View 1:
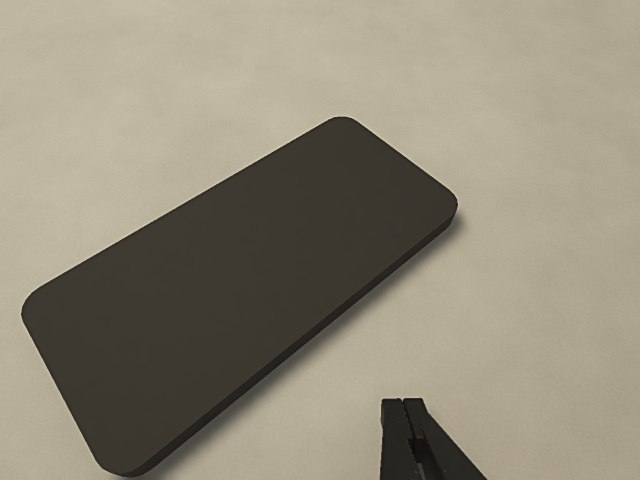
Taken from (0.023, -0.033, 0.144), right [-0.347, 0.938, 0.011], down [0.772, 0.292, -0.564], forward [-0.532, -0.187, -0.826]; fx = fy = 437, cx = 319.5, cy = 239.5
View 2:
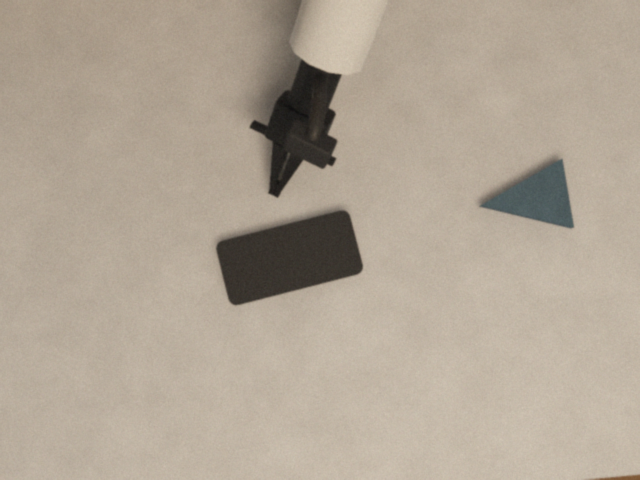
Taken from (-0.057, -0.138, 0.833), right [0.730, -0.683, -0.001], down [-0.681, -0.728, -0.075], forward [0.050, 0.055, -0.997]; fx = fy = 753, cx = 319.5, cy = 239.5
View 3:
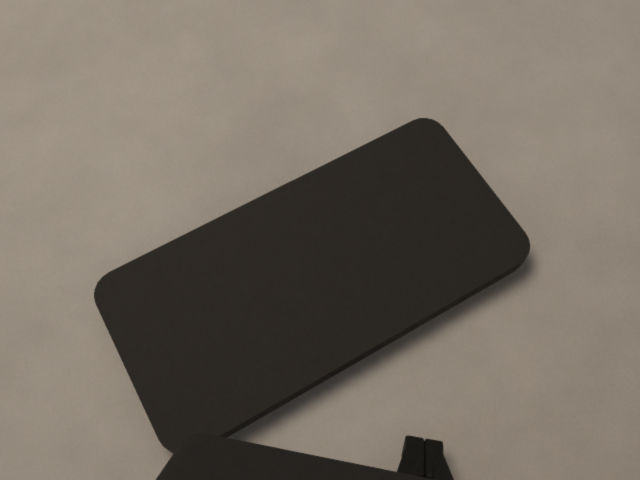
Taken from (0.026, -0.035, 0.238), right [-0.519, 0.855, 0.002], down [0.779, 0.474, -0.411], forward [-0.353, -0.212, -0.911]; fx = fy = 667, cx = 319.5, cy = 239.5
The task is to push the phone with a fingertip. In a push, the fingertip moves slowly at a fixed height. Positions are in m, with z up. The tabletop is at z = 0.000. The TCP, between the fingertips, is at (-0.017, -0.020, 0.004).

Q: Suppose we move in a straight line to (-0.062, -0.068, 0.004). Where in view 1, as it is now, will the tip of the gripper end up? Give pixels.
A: (308, 248)

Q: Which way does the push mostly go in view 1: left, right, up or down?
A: up

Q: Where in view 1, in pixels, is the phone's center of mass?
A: (260, 255)

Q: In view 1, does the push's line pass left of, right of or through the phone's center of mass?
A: Right of it

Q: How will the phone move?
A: It slides, and turns counterclockwise by about 20° (seen from above).

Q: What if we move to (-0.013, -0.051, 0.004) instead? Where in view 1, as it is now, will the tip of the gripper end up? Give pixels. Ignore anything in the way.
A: (300, 385)

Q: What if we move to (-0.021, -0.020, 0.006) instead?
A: (405, 395)
